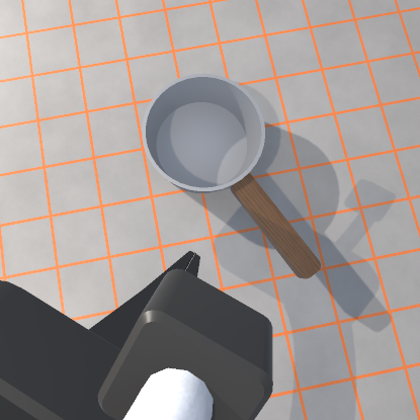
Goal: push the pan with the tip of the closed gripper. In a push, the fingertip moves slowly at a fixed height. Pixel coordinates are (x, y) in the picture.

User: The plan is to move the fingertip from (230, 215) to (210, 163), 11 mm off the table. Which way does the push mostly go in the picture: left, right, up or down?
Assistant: up

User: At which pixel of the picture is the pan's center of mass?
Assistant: (207, 147)

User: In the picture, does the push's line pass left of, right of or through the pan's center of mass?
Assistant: Through it

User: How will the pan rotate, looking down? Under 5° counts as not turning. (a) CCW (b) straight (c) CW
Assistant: b
